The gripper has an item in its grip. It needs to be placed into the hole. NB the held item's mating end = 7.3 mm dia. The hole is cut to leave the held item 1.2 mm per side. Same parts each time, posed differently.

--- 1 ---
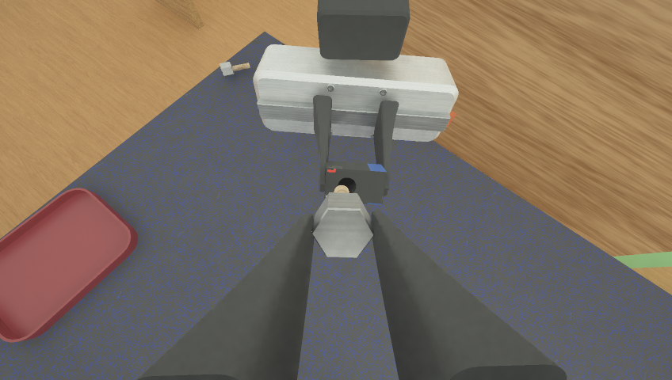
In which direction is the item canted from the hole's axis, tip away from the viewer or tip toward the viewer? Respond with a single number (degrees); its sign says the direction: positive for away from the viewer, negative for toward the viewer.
0

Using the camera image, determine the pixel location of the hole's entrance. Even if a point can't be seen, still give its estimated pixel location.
(346, 186)

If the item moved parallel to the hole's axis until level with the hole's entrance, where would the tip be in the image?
(341, 186)

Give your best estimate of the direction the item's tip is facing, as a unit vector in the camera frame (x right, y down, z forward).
[-0.01, -0.34, 0.94]

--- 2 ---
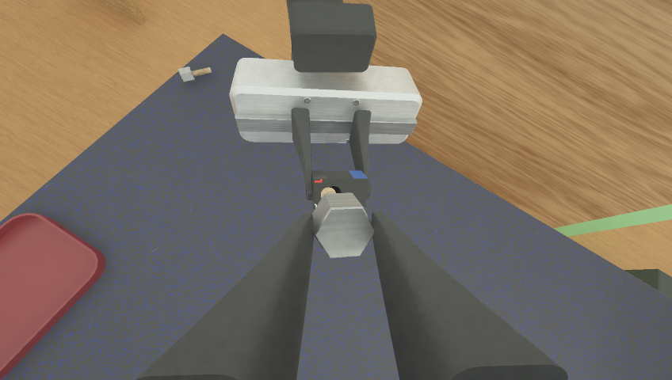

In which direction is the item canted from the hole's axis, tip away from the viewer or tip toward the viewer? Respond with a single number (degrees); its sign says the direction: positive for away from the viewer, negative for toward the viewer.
2

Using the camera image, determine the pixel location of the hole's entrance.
(333, 194)

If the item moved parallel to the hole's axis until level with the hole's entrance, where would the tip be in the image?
(324, 182)

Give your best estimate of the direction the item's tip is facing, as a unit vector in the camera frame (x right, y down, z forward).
[-0.18, -0.31, 0.93]

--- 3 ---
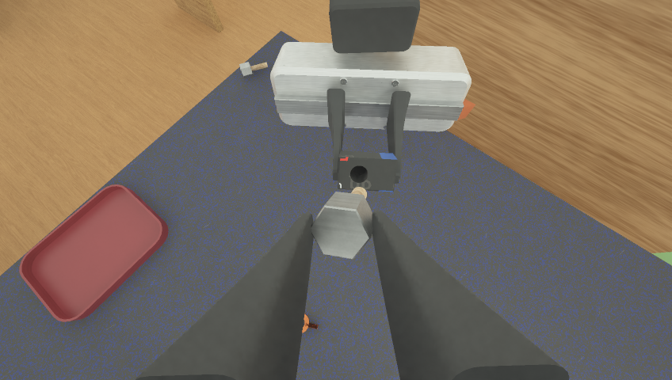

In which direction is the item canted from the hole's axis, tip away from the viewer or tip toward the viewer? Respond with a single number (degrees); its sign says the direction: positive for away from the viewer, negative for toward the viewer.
2

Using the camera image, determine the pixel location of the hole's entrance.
(359, 174)

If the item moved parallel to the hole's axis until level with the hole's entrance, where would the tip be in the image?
(358, 182)

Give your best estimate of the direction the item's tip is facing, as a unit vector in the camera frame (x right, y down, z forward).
[0.23, -0.31, 0.92]

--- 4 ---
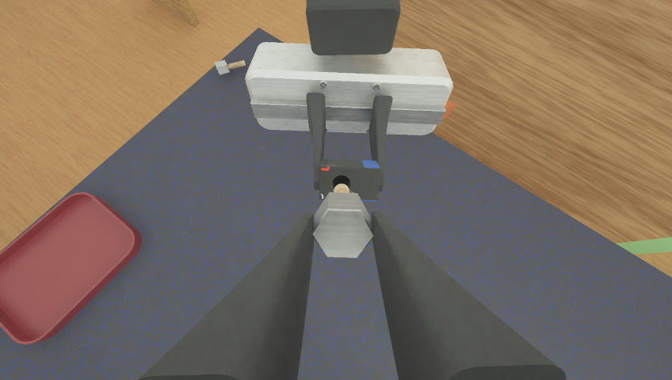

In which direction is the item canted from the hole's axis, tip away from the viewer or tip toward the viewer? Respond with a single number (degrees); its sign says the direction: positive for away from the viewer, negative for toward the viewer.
0

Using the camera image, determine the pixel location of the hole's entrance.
(341, 184)

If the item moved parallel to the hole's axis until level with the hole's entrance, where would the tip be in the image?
(341, 184)

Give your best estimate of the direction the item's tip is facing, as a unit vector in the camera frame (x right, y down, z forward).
[-0.01, -0.36, 0.93]

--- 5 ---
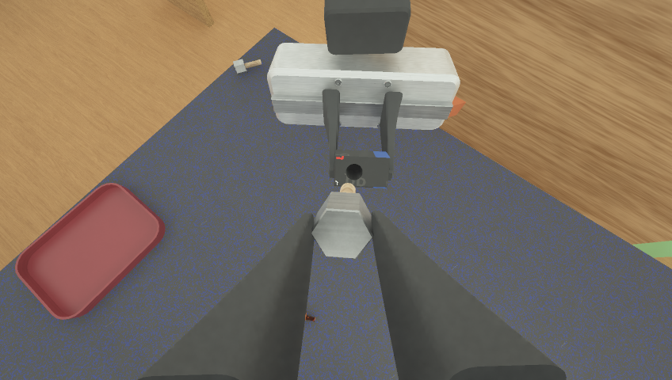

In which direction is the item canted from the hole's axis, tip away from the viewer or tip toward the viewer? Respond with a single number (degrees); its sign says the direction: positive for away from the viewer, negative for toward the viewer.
0

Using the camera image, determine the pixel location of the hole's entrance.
(354, 172)

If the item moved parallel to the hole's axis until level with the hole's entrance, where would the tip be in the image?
(348, 175)

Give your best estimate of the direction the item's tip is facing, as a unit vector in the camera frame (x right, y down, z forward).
[0.08, -0.37, 0.93]

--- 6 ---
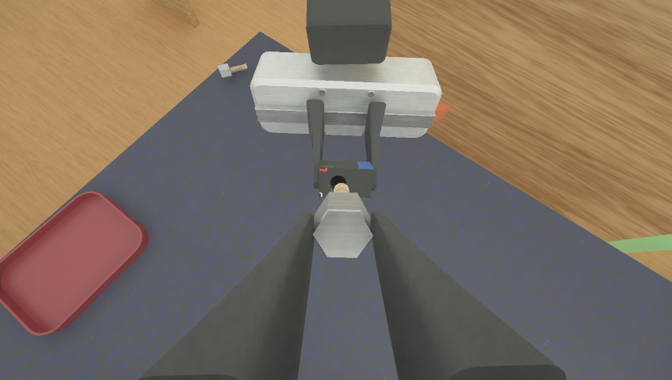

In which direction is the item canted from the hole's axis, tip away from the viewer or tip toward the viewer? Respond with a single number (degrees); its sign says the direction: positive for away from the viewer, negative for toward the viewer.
0

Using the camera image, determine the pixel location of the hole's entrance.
(338, 183)

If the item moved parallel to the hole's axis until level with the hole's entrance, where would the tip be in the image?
(340, 176)

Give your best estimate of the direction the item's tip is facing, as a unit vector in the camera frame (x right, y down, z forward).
[-0.01, -0.37, 0.93]

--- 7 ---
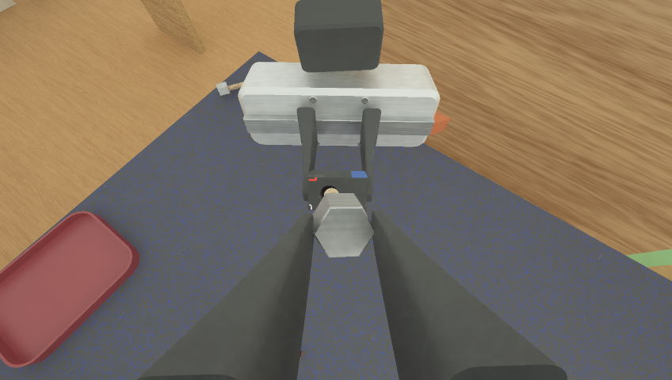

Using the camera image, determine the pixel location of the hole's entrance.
(329, 194)

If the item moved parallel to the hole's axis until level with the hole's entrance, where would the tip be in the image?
(332, 190)

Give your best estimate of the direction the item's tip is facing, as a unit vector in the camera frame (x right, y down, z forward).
[-0.14, -0.29, 0.95]

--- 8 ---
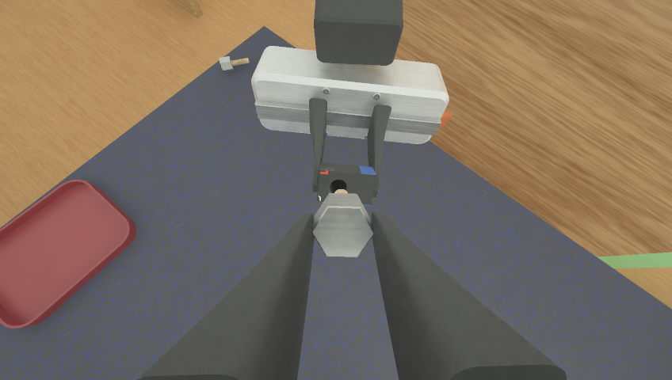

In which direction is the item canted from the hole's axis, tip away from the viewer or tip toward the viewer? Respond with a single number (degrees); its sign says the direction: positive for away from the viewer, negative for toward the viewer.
5

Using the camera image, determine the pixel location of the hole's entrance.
(338, 187)

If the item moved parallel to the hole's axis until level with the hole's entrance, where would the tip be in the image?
(340, 185)

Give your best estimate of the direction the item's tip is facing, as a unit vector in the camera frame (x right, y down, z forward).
[-0.01, -0.28, 0.96]
